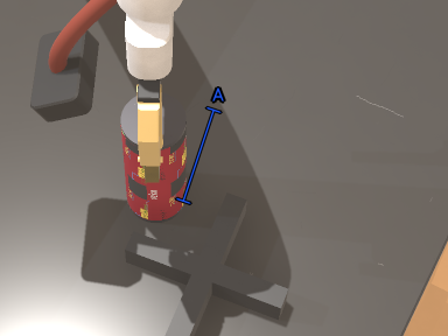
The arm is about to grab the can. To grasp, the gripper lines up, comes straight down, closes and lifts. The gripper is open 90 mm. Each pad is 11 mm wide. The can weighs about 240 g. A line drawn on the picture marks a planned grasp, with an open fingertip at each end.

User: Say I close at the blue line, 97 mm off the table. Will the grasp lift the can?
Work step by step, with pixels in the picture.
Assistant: Open fingertips: [183, 201] and [213, 110]
Way in: clear.
Between the pads: nothing. They close 6 mm to the side of it.
Answer: No
